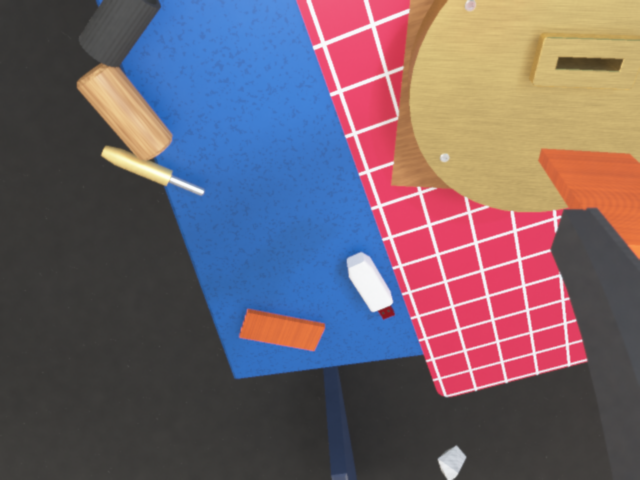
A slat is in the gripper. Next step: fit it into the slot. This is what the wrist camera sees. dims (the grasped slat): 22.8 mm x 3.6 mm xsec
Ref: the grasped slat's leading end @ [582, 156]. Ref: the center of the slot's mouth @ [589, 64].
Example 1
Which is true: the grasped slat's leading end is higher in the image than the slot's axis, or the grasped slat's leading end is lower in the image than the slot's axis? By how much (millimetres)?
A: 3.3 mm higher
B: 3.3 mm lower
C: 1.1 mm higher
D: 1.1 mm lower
B

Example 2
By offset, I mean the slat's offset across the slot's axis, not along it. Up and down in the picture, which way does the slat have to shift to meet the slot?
Up

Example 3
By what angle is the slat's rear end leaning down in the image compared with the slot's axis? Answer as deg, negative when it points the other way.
-5

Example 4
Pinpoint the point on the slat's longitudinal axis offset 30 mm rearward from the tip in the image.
[626, 207]

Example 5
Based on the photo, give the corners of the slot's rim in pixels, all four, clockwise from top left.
[558, 56], [623, 59], [619, 71], [555, 69]

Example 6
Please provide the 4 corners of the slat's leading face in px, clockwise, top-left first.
[541, 148], [629, 153], [624, 165], [537, 160]

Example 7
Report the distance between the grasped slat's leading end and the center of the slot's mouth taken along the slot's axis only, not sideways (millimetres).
73.8 mm

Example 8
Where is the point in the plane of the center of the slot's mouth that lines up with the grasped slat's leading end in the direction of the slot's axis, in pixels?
[522, 70]

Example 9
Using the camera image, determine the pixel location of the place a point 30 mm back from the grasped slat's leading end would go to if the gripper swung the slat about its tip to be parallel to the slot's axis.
[625, 217]

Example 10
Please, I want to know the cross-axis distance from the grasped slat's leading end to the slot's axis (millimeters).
24.4 mm
